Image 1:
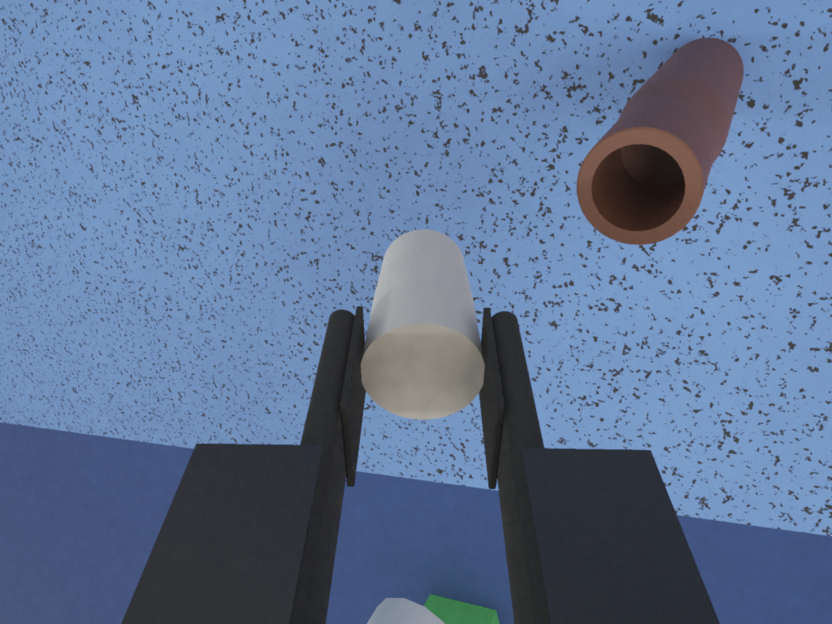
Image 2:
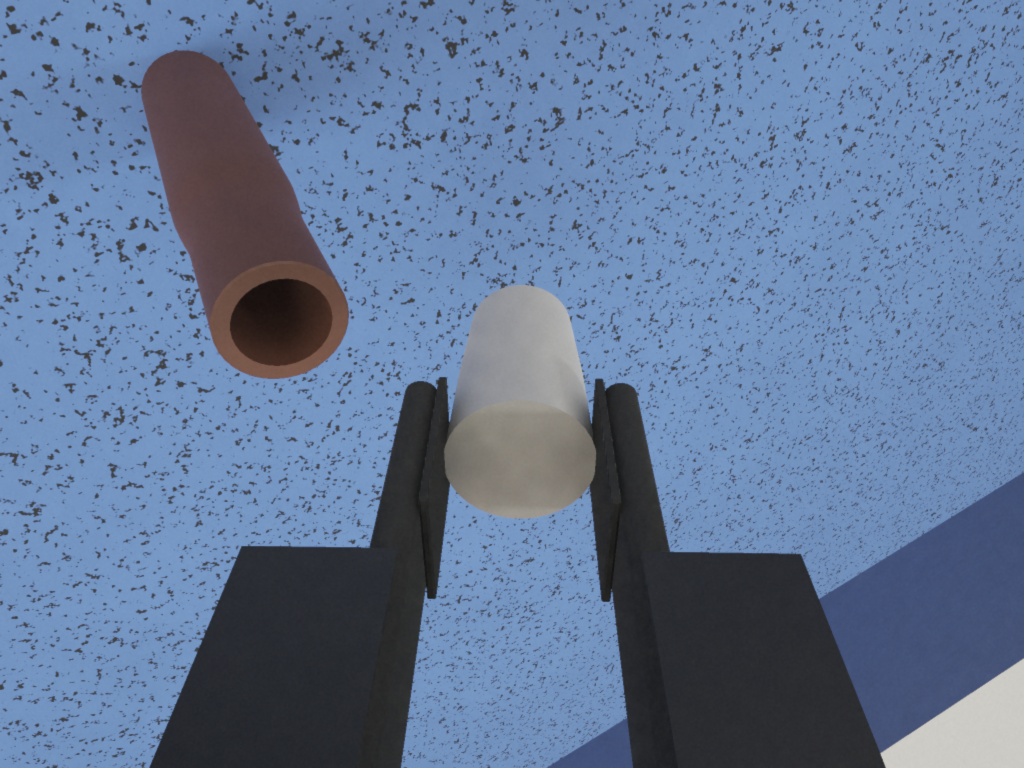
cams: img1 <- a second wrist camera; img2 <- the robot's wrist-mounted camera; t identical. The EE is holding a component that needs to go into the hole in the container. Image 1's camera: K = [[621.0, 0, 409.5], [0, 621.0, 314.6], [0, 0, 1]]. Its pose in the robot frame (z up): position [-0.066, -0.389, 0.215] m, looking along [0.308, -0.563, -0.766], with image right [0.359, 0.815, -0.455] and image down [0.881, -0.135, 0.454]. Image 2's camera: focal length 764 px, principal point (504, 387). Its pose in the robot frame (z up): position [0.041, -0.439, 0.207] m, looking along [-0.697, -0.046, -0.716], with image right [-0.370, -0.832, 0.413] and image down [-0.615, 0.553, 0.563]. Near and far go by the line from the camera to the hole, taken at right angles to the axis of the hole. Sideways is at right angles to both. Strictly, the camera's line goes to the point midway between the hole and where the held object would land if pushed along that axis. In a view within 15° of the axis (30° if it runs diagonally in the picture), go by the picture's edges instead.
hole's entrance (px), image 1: (636, 188)
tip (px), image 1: (423, 266)
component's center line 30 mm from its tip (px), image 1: (422, 366)
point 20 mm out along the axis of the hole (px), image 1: (616, 222)
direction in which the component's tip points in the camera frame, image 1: [0.02, -0.57, 0.82]
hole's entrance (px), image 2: (282, 323)
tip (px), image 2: (521, 329)
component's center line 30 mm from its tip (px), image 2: (520, 453)
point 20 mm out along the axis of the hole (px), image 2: (308, 386)
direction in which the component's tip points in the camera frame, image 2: [0.02, -0.57, 0.82]
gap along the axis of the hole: 32.9 mm
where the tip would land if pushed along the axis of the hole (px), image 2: (444, 239)
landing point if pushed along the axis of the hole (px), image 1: (486, 209)
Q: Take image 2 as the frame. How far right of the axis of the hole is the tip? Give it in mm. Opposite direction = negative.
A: 33.1
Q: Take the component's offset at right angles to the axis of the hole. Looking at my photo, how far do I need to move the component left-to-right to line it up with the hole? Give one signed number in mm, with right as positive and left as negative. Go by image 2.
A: -33.1 mm
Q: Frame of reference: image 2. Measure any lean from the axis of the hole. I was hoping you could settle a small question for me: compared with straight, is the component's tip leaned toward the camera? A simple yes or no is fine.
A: No
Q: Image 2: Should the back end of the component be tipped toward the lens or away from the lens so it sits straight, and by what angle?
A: Away from the lens, 13°
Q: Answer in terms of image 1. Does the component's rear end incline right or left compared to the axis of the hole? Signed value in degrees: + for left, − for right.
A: -26
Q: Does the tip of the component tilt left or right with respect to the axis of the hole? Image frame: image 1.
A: left
